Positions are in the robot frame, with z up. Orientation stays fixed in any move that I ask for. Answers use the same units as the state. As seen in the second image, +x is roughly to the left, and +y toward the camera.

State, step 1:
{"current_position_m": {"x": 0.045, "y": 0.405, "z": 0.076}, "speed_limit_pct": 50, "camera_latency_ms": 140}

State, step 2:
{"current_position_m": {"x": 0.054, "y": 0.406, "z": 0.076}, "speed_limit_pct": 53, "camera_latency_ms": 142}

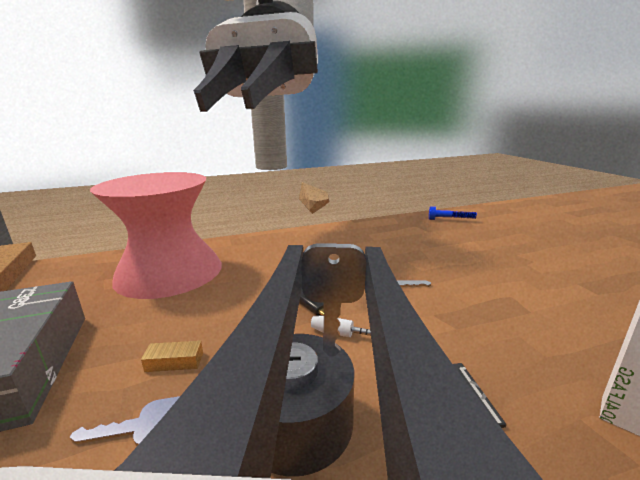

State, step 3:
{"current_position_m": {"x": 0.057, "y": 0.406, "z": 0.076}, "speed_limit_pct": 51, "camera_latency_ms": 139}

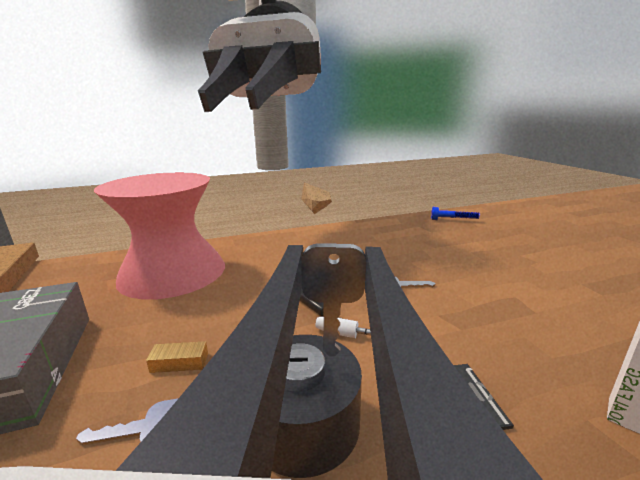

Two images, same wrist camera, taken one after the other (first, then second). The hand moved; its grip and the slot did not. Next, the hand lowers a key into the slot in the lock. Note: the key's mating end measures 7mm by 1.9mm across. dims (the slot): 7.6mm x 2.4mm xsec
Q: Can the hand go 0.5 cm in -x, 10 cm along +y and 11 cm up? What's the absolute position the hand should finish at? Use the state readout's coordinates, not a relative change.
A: {"x": 0.052, "y": 0.506, "z": 0.186}
